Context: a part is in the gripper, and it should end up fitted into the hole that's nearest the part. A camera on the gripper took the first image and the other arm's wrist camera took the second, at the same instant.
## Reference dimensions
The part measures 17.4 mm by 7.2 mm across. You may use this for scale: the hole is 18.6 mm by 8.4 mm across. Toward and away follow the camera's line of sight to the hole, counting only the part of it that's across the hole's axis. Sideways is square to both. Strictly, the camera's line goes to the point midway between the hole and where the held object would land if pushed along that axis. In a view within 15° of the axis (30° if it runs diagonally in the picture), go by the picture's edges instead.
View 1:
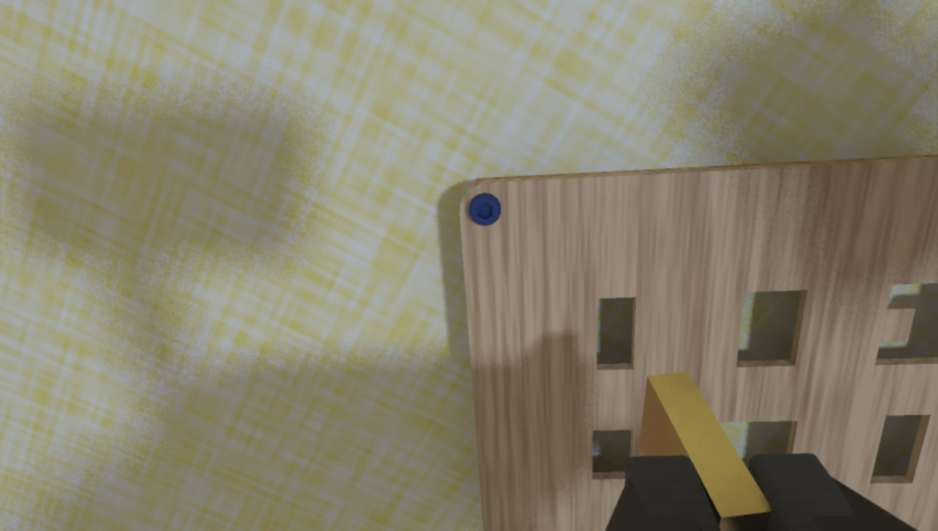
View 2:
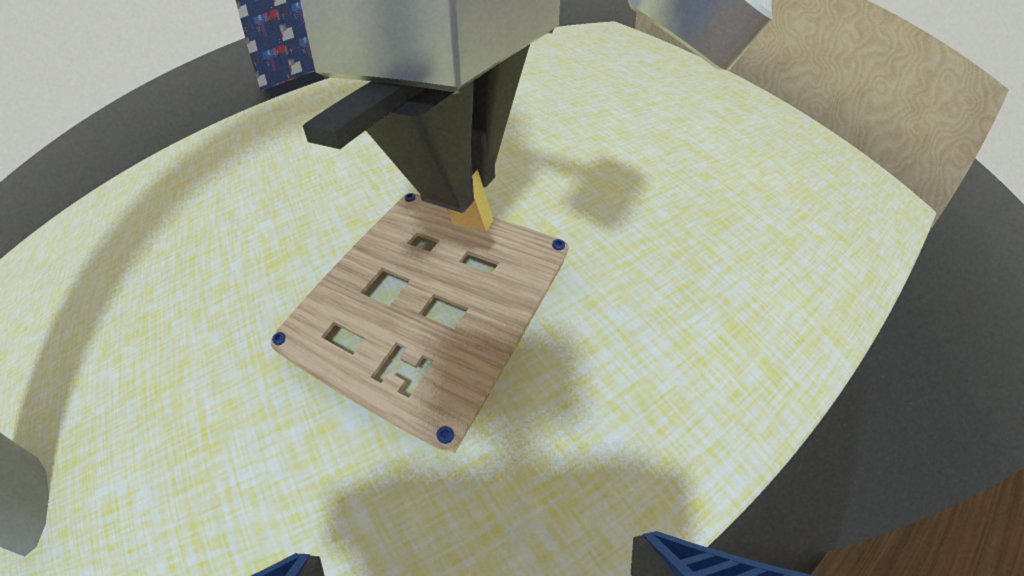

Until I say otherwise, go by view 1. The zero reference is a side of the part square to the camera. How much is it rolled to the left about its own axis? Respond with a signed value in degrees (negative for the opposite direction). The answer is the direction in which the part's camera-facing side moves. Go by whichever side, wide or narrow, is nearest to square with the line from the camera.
-25

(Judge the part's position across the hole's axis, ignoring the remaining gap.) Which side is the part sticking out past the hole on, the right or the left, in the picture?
right

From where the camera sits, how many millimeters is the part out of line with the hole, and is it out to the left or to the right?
3 mm, to the right

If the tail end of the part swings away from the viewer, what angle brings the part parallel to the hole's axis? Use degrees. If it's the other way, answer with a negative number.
-11

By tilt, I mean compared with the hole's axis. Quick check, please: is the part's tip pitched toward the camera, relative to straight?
Yes

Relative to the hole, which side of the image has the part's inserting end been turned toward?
Left
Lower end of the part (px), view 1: (662, 409)
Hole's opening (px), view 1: (615, 334)
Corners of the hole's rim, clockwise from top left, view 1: (597, 298), (636, 297), (633, 369), (596, 370)
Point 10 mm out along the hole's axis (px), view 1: (623, 357)
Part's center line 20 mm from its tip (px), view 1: (709, 501)
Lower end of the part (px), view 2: (473, 222)
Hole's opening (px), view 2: (479, 261)
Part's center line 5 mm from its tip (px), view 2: (470, 214)
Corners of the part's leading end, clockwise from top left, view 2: (460, 213), (493, 220), (486, 231), (453, 224)
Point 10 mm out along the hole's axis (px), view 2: (478, 247)
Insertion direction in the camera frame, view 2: [0.00, 0.64, 0.77]
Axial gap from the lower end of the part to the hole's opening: 29 mm
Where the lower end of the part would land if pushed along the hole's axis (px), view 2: (476, 266)
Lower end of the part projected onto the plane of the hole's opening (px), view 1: (631, 332)
